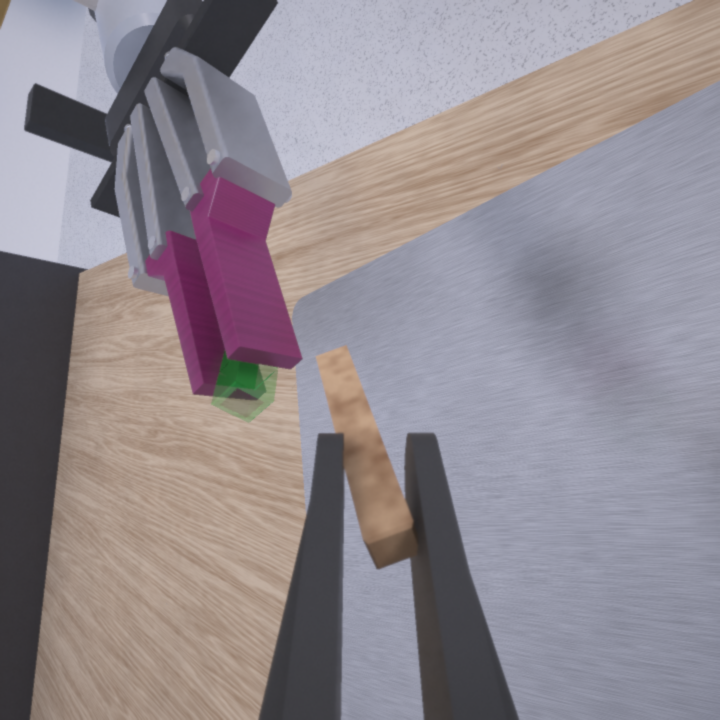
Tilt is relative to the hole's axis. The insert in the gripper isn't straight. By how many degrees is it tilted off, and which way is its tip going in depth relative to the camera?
13°, tip away from the camera

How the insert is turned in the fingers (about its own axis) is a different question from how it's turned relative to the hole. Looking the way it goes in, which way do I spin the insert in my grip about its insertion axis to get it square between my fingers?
Clockwise

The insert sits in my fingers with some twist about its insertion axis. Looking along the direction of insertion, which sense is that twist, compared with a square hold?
Counterclockwise

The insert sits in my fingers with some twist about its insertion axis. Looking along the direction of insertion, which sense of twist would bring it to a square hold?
Clockwise

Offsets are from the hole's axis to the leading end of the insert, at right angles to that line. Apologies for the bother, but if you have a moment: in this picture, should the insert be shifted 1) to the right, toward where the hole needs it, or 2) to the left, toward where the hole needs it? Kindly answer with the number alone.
2

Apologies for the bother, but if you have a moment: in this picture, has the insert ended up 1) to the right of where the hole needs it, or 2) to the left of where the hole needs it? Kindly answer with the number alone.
1

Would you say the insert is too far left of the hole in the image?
No

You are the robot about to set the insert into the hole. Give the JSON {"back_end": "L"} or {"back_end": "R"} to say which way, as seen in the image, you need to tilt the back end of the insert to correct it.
{"back_end": "L"}

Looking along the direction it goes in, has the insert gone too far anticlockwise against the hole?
No

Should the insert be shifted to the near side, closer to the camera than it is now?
No

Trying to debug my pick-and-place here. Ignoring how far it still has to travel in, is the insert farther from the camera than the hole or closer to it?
Closer

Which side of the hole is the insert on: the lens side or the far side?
the lens side
